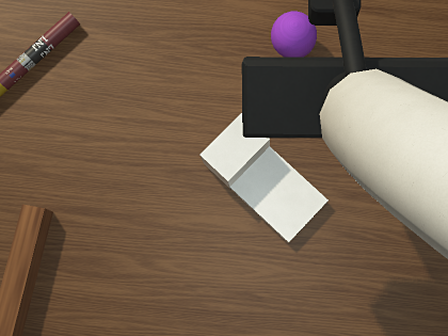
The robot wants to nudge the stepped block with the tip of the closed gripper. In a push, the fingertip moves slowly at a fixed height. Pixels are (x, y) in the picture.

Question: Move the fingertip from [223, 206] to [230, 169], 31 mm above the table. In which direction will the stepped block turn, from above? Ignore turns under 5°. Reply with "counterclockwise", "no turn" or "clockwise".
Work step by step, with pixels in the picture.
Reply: In the picture, it goes mostly up.
The center of mass is at [251, 167].
The push's line passes left of the center of mass.
Pushing up, left of the center of mass, turns it clockwise.
Answer: clockwise
